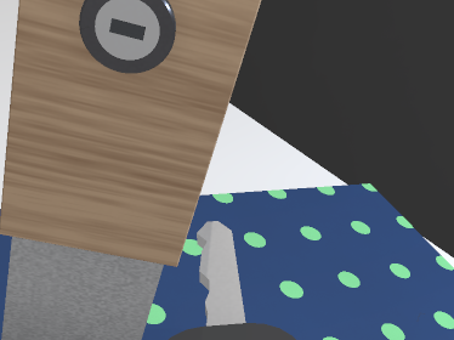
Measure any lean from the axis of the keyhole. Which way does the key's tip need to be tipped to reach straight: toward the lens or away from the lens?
Away from the lens, by 2°.
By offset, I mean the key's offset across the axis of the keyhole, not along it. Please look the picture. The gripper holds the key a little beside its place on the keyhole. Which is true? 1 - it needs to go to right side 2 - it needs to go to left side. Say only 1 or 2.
2
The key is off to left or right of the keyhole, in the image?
Right
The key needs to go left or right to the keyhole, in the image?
Left
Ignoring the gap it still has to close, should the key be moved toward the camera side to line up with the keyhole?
Yes
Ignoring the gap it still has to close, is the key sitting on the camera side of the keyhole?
No
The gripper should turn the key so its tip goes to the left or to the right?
So the tip goes to the right.
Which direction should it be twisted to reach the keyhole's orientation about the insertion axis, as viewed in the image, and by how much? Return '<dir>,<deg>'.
clockwise,17
